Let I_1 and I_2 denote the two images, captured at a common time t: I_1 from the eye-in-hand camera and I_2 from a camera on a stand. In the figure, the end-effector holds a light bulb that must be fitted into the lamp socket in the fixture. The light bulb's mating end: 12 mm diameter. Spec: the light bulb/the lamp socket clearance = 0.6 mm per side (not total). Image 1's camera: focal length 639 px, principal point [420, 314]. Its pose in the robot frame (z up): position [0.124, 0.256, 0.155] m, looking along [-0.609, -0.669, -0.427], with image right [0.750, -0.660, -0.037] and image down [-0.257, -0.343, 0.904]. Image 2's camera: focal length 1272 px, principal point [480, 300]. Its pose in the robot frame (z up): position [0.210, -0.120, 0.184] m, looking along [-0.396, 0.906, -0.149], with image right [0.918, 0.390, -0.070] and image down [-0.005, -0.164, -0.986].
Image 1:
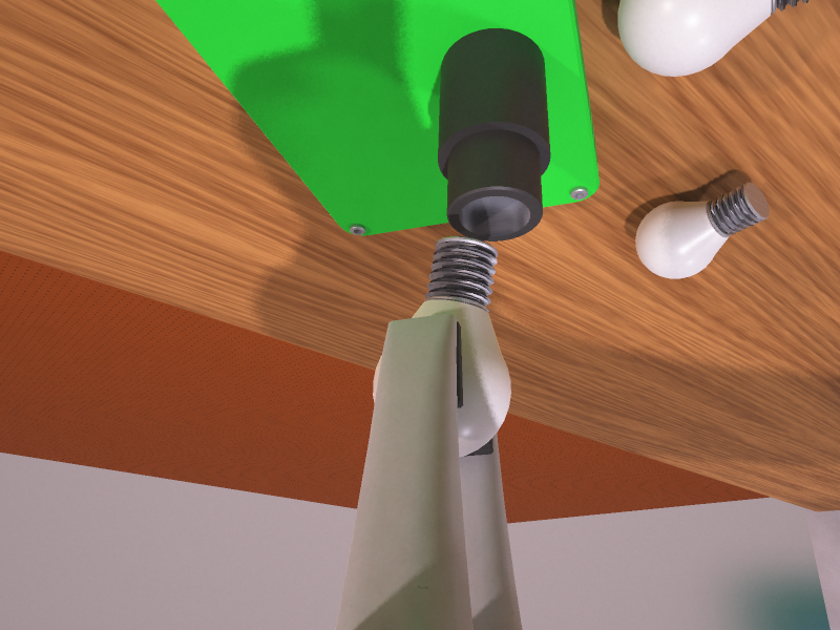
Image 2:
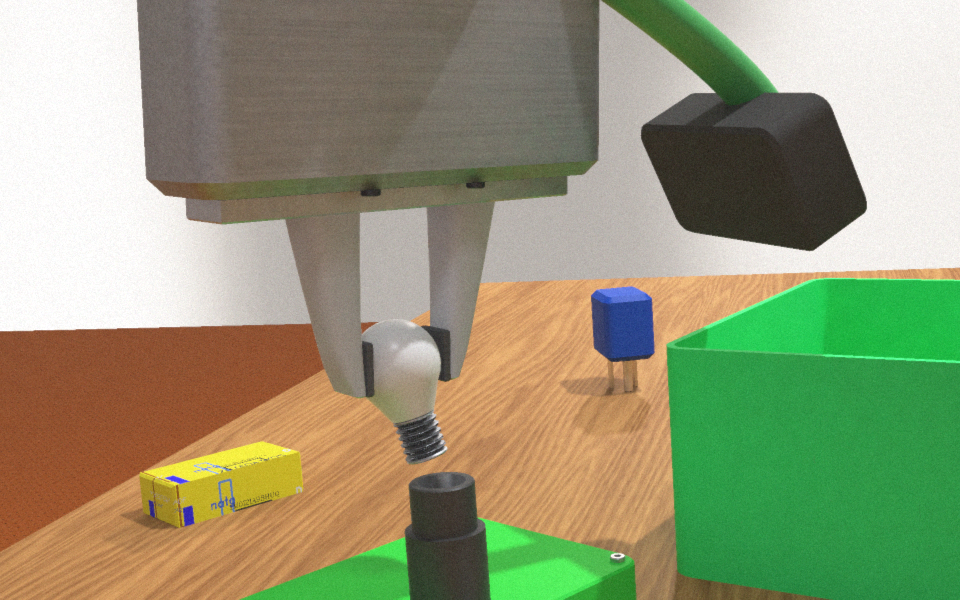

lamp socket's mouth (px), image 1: [494, 217]
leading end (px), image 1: [467, 247]
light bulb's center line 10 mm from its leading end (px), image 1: [457, 299]
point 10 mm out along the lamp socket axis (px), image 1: [495, 264]
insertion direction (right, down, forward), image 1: [0.04, -0.90, 0.43]
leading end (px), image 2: [427, 456]
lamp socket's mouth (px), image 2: [441, 481]
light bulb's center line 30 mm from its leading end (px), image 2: [391, 351]
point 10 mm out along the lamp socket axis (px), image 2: [438, 444]
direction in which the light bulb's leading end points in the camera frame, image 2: [0.32, 0.94, 0.10]
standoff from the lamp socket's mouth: 5.8 mm
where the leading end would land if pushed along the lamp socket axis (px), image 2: [429, 477]
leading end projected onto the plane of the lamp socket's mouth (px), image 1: [467, 220]
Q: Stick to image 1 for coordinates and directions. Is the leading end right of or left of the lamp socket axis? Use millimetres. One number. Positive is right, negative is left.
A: -5.1
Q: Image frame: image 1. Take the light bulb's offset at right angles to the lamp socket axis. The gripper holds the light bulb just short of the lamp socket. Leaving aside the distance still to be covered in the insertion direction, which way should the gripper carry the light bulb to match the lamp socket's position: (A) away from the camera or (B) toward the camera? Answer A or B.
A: B
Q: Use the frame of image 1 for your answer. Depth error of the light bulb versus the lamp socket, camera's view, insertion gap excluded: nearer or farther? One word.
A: farther
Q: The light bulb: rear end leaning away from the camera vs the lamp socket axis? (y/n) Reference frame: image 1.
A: yes
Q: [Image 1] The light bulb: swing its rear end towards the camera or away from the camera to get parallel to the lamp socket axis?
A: towards
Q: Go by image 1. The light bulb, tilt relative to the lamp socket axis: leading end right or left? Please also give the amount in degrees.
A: right, 9.6°
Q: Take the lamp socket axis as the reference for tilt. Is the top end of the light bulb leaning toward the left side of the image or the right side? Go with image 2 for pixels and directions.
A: Left side
